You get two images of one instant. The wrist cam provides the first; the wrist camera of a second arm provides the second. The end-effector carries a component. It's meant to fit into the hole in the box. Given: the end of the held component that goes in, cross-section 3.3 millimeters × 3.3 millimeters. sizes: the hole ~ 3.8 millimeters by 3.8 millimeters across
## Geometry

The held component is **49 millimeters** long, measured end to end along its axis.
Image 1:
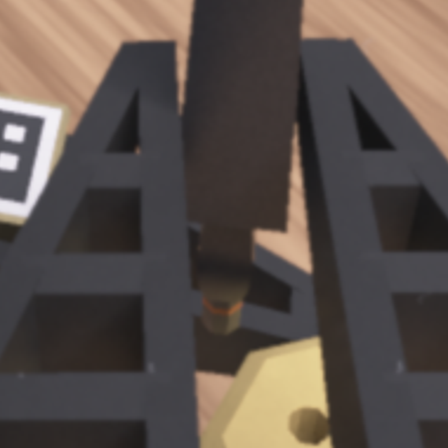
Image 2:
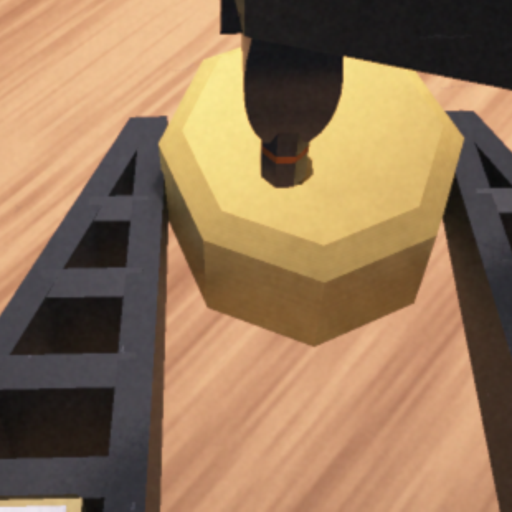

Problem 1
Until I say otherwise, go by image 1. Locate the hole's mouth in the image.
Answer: (309, 425)

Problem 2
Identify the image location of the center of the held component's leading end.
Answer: (220, 318)

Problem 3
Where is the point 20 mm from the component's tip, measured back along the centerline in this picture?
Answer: (232, 180)

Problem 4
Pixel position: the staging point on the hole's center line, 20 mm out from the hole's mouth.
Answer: (330, 309)

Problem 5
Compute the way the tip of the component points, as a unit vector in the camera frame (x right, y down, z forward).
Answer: [0.03, 0.71, 0.71]

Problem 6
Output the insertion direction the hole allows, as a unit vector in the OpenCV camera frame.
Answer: [0.04, 0.71, 0.70]

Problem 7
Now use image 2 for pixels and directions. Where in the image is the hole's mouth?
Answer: (291, 167)

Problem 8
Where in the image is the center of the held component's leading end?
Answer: (282, 169)

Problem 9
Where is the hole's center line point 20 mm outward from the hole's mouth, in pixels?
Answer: (303, 19)

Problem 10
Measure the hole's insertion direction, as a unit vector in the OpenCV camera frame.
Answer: [0.00, 0.64, 0.76]

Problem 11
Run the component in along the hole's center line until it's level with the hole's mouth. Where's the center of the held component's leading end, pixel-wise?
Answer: (276, 257)

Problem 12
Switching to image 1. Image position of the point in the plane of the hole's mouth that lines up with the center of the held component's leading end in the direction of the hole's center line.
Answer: (214, 394)

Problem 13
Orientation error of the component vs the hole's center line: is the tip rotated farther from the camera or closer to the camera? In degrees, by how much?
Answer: 0°

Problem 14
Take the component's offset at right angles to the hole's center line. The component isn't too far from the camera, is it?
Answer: Yes, it is.

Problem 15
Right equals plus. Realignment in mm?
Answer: 9.1 mm

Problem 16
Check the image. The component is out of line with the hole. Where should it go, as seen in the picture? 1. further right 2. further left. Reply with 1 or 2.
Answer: 1

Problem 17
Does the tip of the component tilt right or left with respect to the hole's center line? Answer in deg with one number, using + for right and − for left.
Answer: 0
